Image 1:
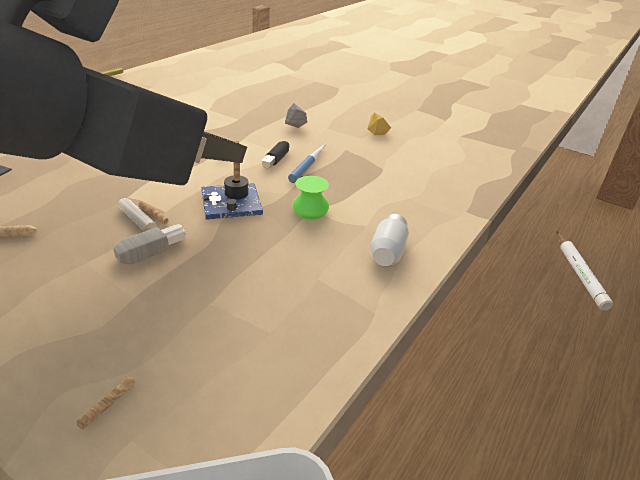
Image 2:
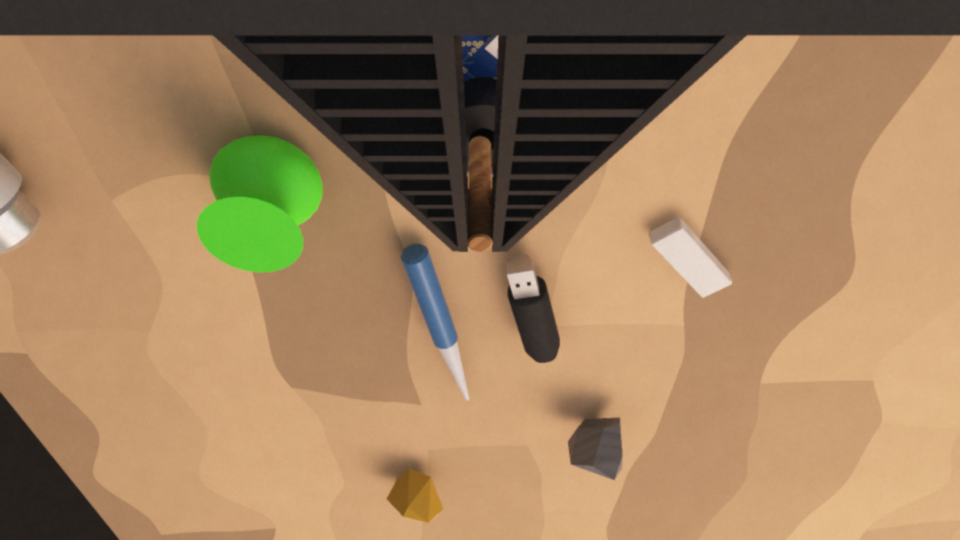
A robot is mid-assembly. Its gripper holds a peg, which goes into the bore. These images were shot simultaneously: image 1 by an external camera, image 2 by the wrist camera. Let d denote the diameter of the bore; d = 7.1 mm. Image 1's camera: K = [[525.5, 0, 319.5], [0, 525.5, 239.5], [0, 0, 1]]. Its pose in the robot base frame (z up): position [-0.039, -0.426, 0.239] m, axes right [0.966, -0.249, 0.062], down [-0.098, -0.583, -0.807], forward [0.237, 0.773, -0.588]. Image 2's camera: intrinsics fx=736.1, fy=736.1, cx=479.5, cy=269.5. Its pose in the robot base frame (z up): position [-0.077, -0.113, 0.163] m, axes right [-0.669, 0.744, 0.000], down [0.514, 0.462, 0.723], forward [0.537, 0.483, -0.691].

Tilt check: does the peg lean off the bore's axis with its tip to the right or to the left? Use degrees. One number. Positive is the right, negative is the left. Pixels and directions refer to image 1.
0
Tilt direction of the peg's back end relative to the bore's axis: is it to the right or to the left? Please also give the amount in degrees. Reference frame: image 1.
0°
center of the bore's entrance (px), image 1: (236, 181)
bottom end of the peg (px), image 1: (236, 179)
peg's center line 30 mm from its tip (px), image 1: (236, 146)
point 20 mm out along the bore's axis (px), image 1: (235, 159)
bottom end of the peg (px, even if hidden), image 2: (479, 144)
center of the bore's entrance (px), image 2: (483, 140)
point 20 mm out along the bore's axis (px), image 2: (483, 193)
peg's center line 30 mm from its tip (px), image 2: (480, 230)
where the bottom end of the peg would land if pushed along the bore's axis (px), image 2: (479, 140)
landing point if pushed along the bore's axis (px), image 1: (237, 181)
